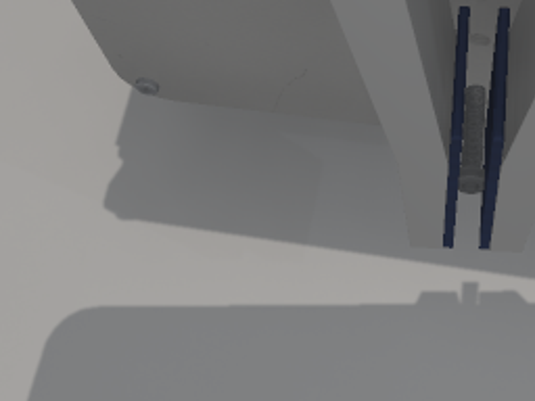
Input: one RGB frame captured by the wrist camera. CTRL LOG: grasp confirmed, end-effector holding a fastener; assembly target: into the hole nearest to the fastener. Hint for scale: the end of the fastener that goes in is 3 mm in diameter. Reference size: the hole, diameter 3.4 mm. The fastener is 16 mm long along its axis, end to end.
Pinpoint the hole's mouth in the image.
(479, 40)
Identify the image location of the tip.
(475, 89)
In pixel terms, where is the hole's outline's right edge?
(490, 42)
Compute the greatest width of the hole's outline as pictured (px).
23
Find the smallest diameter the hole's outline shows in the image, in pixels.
12
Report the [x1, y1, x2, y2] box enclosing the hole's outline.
[467, 33, 490, 46]
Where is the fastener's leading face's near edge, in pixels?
(477, 83)
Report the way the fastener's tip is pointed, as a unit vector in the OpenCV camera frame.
[0.12, -0.91, 0.39]
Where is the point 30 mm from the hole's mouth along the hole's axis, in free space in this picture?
(436, 226)
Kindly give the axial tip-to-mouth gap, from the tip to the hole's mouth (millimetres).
8.4
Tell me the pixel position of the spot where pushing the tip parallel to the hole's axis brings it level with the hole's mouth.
(487, 39)
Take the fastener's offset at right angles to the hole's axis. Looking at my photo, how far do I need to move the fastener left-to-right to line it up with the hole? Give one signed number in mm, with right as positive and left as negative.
-1.1 mm
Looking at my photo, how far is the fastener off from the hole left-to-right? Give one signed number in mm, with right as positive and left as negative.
+1.1 mm
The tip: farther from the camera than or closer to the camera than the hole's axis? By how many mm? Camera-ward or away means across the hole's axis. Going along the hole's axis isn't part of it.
0.7 mm closer
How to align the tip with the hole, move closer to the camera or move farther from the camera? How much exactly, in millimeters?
0.7 mm farther
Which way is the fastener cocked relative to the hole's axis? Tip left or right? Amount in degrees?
8° left
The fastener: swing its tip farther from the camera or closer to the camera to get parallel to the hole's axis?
closer
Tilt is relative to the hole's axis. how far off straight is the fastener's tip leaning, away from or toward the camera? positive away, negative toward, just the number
+8°
